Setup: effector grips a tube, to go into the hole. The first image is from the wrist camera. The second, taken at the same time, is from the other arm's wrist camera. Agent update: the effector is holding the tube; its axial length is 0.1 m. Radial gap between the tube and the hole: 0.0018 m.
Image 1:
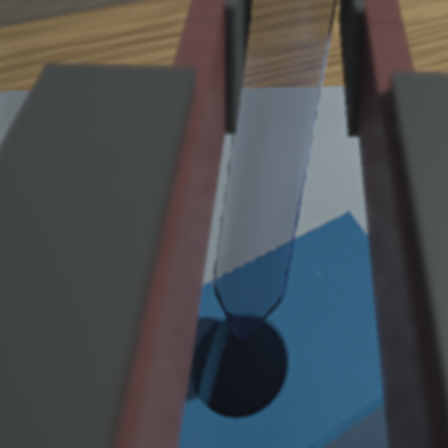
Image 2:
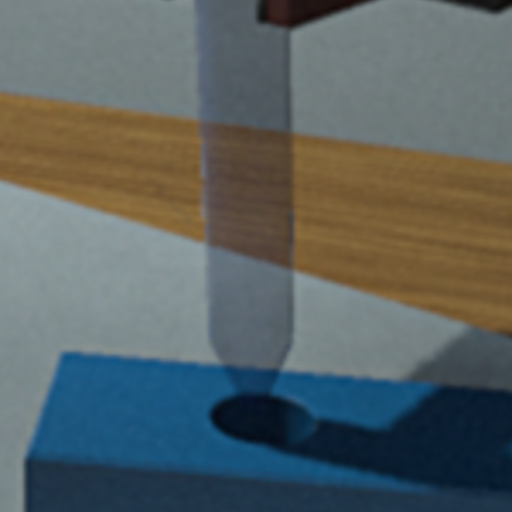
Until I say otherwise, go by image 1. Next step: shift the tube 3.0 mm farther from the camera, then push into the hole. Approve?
No. That move goes the wrong way. Tilt the tube's rear end 6 deg left, pivoting on its tip. Move the tube 3.0 mm closer to the camera. Then push it straight in.
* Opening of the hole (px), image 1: [239, 361]
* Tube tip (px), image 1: [242, 329]
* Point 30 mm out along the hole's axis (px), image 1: [239, 224]
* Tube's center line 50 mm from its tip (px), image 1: [279, 88]
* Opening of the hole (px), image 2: [263, 417]
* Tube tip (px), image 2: [253, 406]
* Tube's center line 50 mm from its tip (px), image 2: [244, 70]
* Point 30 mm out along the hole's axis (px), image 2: [279, 233]
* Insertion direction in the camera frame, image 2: [-0.09, 0.85, 0.52]
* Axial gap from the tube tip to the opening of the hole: 3.2 mm
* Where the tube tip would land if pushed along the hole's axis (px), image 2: [252, 424]
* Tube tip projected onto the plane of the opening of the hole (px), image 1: [242, 343]

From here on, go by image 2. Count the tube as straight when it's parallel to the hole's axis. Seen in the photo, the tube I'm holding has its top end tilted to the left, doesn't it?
Yes

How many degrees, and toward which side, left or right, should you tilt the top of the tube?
6 degrees, right
